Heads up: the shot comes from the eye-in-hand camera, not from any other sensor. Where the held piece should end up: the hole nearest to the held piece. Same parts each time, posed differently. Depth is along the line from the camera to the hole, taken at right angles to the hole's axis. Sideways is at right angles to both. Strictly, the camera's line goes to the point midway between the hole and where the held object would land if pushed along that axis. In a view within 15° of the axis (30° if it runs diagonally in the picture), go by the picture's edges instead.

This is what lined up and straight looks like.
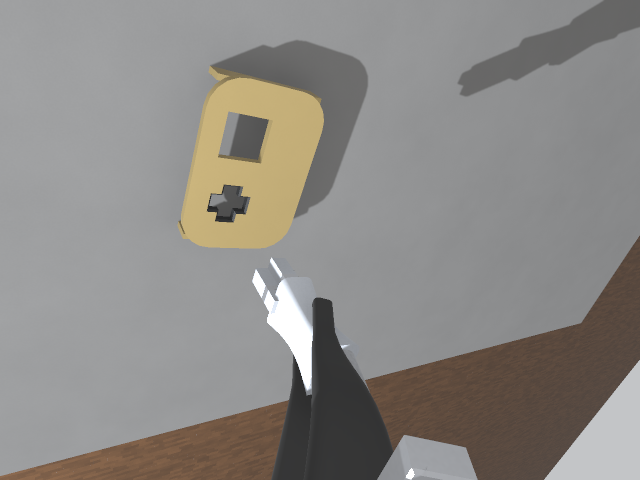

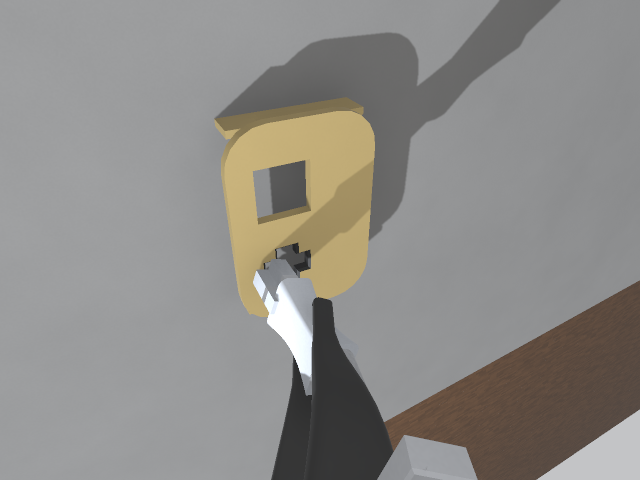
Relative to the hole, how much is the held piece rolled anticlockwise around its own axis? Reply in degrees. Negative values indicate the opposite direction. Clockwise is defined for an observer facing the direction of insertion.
-20
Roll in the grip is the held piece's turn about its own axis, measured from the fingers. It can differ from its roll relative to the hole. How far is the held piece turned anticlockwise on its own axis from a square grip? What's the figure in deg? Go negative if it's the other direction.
0

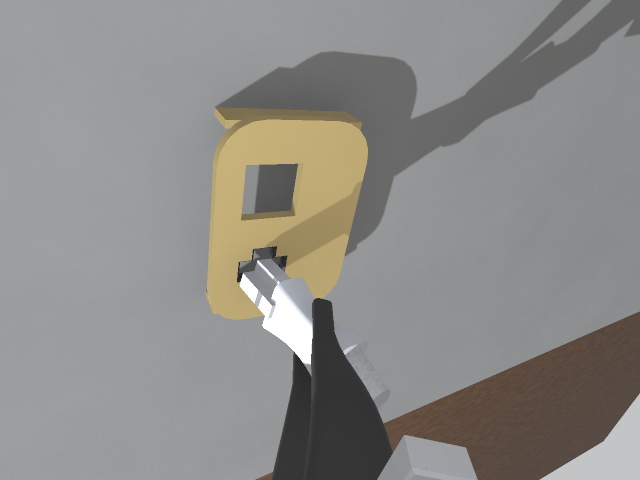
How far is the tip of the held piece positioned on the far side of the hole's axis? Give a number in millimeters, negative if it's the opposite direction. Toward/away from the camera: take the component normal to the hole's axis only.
-2.2
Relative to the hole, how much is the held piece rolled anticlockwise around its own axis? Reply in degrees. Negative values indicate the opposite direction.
-9
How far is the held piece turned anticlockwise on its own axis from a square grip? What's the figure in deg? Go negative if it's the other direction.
0
